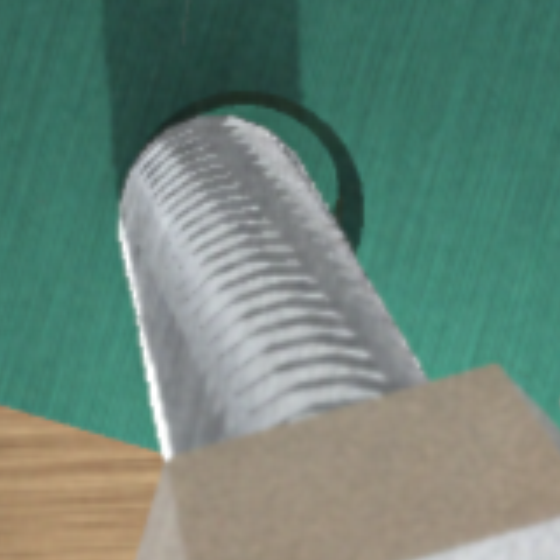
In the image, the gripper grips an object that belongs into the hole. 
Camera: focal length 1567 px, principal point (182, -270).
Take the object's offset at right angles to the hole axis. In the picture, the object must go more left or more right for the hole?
More right
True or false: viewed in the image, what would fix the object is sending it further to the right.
True
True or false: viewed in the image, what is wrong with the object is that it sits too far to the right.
False
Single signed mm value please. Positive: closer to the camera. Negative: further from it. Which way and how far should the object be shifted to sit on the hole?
-1.0
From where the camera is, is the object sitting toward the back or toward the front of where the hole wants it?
front
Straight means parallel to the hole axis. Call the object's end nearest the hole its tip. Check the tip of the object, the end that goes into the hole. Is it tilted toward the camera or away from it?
Toward the camera
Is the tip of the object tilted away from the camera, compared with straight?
No
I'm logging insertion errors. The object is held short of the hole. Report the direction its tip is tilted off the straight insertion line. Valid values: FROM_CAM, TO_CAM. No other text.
TO_CAM
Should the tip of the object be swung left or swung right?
It should be swung right.
